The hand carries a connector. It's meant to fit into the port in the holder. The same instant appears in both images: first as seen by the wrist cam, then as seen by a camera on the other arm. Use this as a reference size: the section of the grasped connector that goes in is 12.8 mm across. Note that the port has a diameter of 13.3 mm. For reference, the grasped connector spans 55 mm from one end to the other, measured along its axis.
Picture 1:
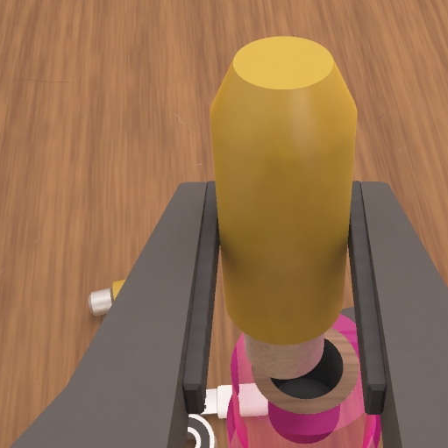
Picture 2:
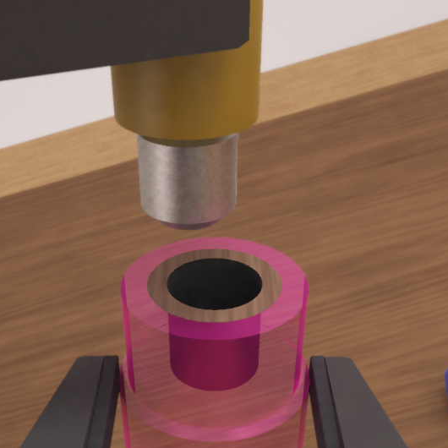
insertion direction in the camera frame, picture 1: [0.01, 0.80, 0.60]
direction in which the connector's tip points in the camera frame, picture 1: [0.01, 0.80, 0.60]

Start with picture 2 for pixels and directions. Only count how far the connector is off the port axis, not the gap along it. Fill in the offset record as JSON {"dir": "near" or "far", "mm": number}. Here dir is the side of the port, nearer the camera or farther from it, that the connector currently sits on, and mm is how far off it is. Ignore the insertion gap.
{"dir": "far", "mm": 3.7}
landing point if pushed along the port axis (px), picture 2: (190, 268)
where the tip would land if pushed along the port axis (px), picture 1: (284, 382)
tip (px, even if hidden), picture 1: (284, 351)
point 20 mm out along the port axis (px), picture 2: (215, 144)
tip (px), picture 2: (188, 214)
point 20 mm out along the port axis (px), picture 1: (307, 288)
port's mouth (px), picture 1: (305, 364)
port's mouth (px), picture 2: (214, 282)
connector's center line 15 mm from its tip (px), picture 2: (186, 105)
